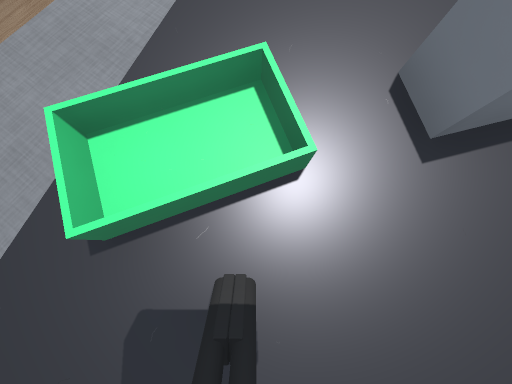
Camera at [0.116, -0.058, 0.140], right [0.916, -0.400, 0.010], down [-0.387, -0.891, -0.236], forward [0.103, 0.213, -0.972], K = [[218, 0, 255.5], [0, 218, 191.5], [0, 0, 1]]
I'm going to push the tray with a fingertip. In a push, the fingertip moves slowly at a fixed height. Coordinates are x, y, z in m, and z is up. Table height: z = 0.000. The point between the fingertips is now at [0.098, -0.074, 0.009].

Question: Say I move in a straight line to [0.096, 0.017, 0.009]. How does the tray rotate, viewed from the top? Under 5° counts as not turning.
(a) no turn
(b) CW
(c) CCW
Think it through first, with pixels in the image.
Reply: The push goes from [235, 286] to [179, 148].
In the image, it goes mostly up.
The center of mass is at [188, 143].
The push's line passes left of the center of mass.
Pushing up, left of the center of mass, turns it clockwise.
Answer: b

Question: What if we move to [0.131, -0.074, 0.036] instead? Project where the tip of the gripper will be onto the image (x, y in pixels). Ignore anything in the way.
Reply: [298, 265]

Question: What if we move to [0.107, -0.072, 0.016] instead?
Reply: [247, 277]
